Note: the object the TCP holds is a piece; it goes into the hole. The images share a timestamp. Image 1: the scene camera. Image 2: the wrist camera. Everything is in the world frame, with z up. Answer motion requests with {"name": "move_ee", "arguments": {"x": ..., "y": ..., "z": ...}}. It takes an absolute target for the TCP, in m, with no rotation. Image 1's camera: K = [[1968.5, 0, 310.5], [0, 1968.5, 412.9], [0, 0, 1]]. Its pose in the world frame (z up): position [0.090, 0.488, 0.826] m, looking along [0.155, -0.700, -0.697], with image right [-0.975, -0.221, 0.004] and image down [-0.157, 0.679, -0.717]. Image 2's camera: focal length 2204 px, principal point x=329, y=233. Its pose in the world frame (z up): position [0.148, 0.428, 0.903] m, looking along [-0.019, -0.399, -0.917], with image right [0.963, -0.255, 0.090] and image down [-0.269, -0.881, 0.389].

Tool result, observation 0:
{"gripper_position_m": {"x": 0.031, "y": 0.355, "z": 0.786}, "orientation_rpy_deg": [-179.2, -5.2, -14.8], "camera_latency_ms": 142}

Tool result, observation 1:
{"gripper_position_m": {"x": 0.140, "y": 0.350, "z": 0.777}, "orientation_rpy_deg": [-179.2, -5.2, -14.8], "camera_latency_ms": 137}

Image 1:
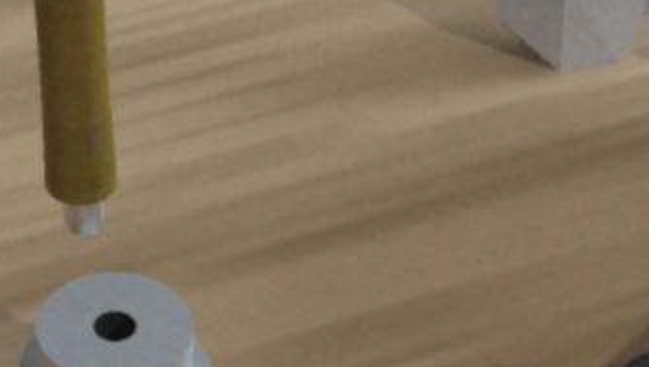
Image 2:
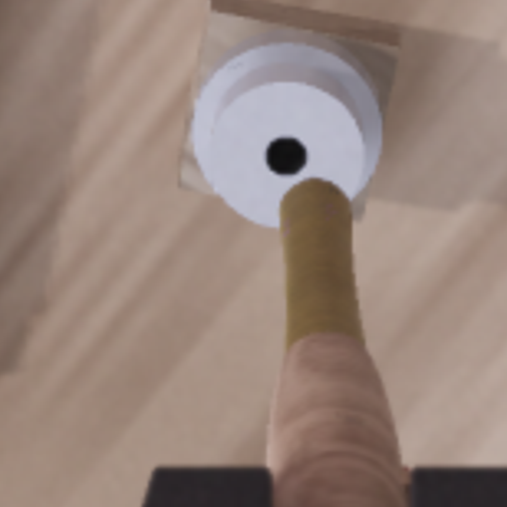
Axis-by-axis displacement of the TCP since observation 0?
{"x": 0.109, "y": -0.005, "z": -0.009}
